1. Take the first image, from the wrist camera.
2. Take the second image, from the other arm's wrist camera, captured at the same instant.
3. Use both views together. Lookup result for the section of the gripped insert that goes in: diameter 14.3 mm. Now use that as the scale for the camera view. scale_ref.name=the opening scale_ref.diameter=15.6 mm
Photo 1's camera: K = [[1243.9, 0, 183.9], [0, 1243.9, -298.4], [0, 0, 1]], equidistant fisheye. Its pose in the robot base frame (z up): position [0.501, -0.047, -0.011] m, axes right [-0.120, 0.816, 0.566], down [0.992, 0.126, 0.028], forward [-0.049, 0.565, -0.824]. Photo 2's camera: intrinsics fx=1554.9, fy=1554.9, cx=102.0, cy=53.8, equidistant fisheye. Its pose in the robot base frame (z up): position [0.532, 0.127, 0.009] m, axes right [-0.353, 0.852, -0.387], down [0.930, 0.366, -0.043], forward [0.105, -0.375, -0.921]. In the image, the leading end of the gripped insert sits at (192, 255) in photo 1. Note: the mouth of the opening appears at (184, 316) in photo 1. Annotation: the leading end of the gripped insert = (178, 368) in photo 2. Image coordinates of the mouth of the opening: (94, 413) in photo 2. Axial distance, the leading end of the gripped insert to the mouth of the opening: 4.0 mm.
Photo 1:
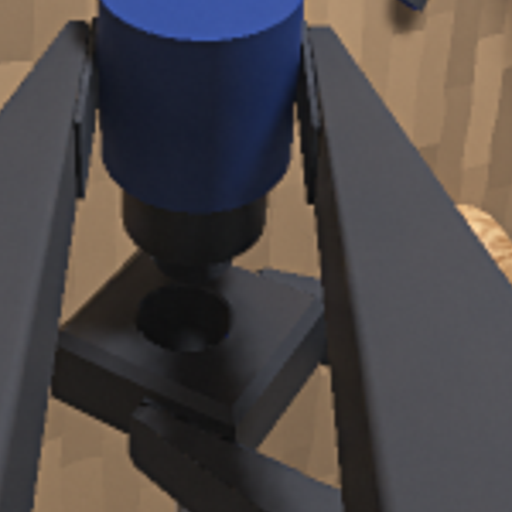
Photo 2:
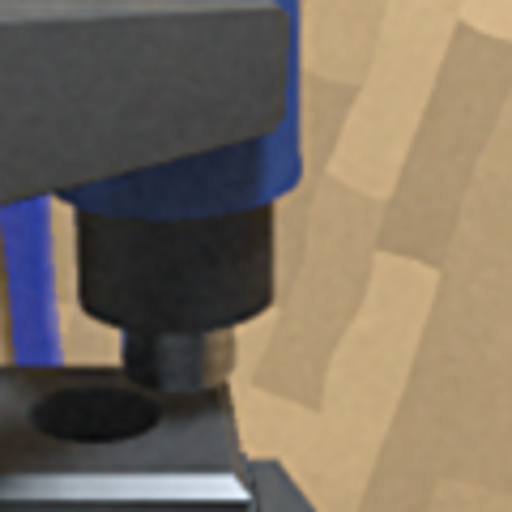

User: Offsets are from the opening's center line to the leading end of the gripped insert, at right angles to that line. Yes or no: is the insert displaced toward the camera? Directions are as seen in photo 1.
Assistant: No

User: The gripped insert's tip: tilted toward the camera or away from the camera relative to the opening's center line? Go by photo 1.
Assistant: Away

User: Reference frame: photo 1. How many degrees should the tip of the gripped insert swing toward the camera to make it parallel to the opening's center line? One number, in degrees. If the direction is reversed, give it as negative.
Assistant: 3
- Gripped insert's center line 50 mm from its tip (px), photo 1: (199, 23)
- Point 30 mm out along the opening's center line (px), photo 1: (187, 183)
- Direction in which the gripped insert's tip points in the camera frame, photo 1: [-0.02, 0.94, 0.35]
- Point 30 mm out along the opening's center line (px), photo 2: (94, 178)
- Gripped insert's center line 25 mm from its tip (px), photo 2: (172, 177)
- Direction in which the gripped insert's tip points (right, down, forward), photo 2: [0.04, 0.97, 0.23]
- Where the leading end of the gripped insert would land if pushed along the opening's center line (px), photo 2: (178, 397)
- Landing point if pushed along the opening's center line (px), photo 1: (192, 271)
